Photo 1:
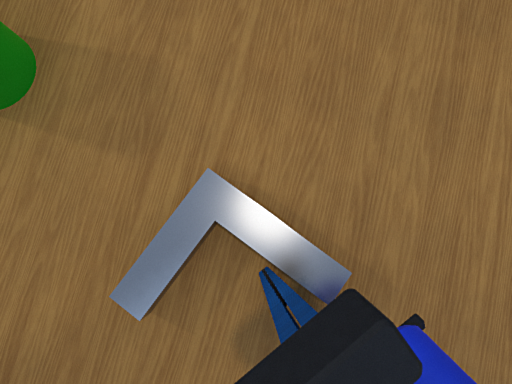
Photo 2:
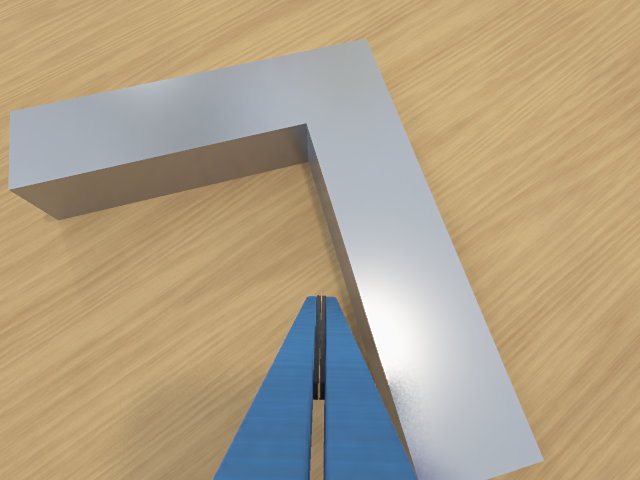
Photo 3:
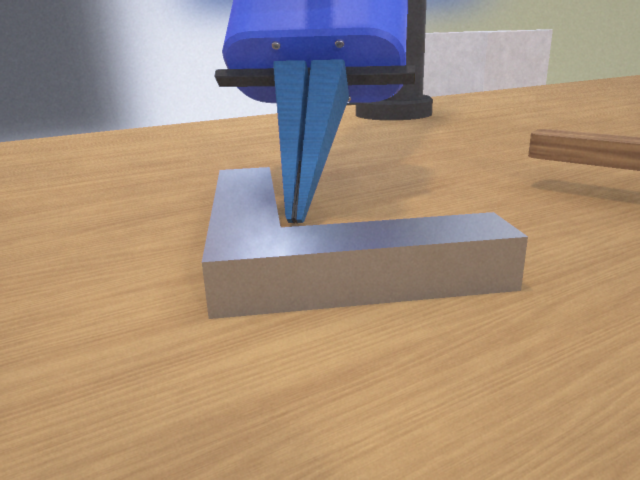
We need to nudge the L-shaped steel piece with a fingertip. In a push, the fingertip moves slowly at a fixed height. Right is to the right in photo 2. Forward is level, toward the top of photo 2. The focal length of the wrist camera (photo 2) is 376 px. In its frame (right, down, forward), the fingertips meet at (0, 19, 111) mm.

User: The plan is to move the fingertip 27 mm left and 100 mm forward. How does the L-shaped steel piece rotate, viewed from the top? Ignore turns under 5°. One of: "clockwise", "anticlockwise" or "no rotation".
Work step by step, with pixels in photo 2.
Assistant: The push goes from (321, 302) to (251, 46).
In photo 2, it goes mostly up.
The center of mass is at (292, 192). Projected to the push's height, it's at (293, 199).
The push's line passes through the center of mass.
Pushing up, through the center of mass, slides it with almost no turn.
Answer: no rotation
